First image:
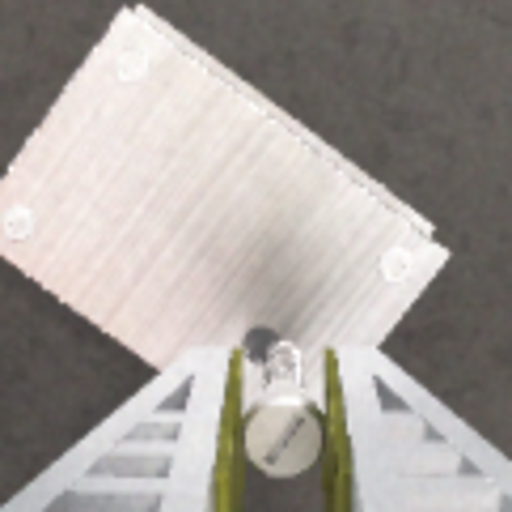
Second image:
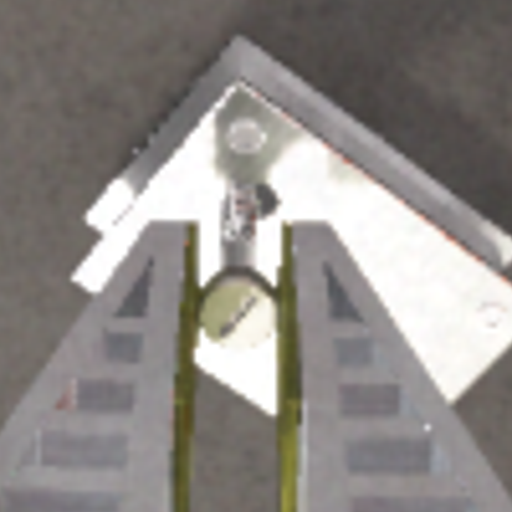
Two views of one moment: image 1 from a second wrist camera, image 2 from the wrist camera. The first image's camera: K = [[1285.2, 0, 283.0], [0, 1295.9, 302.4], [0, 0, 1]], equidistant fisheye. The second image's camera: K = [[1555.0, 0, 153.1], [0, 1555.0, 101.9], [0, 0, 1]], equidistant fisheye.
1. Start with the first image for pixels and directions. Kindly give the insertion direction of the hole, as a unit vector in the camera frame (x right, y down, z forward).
[0.00, -0.25, 0.97]

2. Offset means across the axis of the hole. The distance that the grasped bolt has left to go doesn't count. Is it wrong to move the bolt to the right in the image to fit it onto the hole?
Yes

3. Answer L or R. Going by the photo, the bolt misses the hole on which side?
R

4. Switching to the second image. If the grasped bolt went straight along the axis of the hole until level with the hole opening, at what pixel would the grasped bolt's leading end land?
[239, 192]

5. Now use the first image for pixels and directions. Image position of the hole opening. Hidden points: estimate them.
[261, 345]

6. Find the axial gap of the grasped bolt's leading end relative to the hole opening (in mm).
1.9

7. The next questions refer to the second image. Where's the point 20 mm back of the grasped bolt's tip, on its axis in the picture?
[238, 266]

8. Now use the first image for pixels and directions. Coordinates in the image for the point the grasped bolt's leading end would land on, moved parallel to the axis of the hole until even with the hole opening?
[283, 354]

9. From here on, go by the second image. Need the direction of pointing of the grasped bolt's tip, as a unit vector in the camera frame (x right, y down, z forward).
[0.05, -0.36, 0.93]

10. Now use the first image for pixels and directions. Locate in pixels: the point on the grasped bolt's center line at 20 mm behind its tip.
[283, 404]

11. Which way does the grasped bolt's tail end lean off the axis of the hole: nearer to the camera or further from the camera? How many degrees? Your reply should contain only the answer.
0.7° nearer

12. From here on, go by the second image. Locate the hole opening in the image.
[260, 201]

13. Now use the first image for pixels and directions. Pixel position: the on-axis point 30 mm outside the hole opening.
[258, 419]

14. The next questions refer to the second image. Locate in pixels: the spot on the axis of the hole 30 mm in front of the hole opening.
[262, 305]

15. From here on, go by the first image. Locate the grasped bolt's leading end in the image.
[283, 358]

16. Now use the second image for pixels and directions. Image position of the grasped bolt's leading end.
[238, 198]
